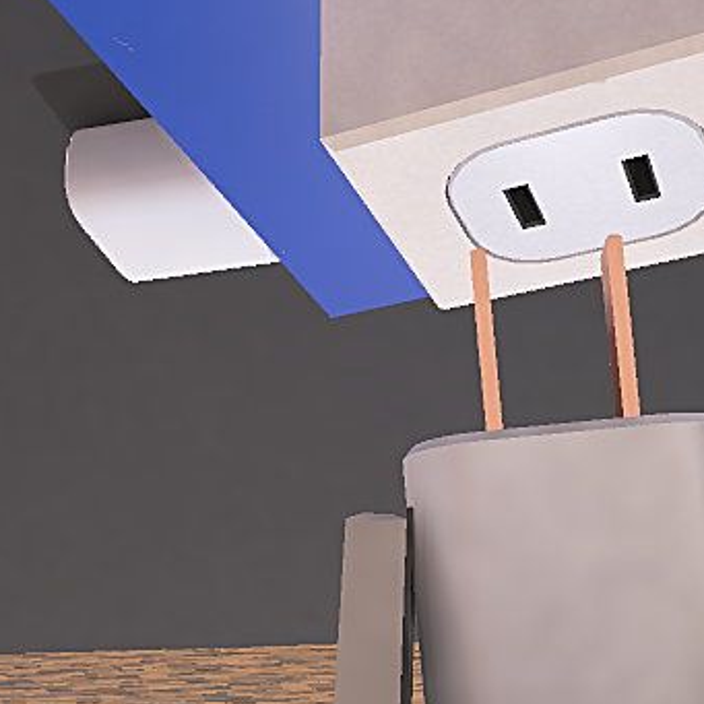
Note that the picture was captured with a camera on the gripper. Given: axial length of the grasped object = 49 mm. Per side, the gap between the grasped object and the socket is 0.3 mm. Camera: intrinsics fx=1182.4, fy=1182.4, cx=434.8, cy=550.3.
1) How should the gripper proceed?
Swing the grasped object's tail end 16.2° closer to the camera, pivoting on its tip. Roll it 16.6° counterclockwise, as seen from its tail end. Shift the grasped object 4 mm right and 9 mm farther from the camera. Then guide it straight in.

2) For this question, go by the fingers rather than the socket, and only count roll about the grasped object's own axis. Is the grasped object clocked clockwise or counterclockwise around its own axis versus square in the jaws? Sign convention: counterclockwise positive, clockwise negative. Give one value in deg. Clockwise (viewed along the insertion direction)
2.9

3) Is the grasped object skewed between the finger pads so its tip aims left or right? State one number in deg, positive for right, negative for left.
-6.2

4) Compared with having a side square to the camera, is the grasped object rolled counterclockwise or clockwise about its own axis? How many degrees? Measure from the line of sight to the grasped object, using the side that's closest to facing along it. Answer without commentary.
3.9° clockwise
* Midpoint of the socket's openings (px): (582, 193)
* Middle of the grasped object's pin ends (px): (543, 250)
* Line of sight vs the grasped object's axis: 72.5°
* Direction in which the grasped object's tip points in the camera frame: [-0.09, -0.99, 0.07]
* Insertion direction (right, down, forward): [-0.02, -0.94, 0.34]
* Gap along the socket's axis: 13 mm
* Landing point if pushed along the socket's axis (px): (537, 141)
